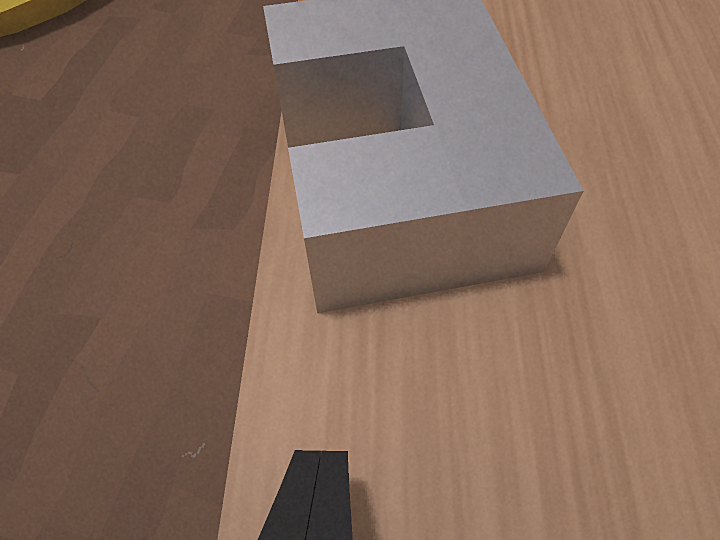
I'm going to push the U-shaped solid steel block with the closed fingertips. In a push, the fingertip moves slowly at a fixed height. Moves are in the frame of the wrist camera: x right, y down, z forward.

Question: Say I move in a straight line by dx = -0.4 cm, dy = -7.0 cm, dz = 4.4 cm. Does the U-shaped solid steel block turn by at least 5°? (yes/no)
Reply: yes

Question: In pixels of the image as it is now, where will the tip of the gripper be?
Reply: (318, 152)

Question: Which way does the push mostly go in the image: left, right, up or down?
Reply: up
